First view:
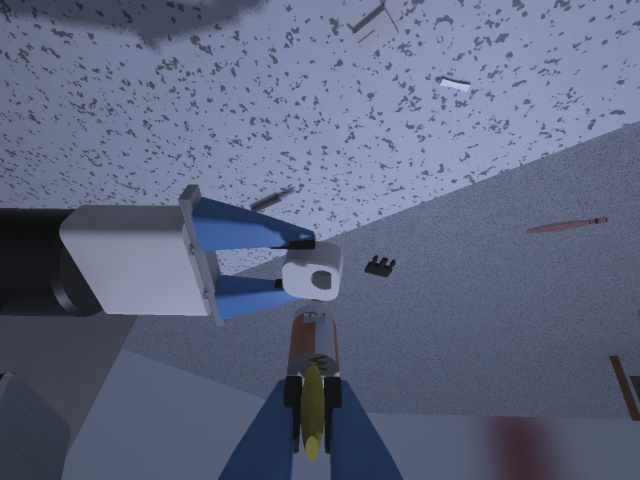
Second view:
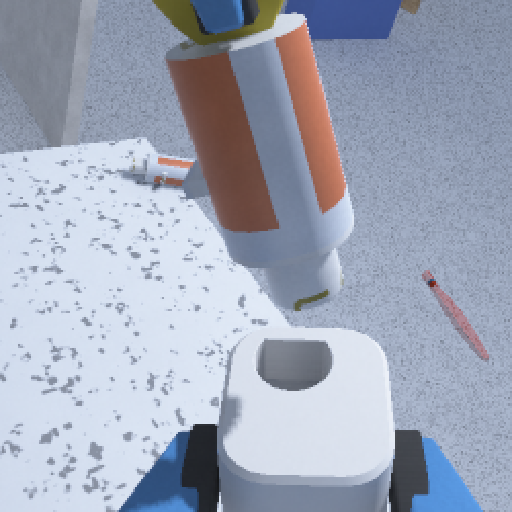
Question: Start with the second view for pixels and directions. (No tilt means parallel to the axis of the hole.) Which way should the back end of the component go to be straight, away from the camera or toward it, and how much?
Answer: Toward the camera, 10 degrees.
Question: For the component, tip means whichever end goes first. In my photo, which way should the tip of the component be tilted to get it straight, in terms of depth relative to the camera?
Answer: Away from the camera
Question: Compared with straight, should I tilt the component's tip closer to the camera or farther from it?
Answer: Farther from the camera.
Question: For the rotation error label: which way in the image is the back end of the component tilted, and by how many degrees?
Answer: Left, 15°
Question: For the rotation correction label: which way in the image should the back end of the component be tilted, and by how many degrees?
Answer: Right, 15°
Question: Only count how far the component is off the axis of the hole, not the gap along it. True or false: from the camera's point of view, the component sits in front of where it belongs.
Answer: True
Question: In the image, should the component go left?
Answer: Yes
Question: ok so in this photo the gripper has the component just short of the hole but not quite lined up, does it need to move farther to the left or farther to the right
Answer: farther to the left
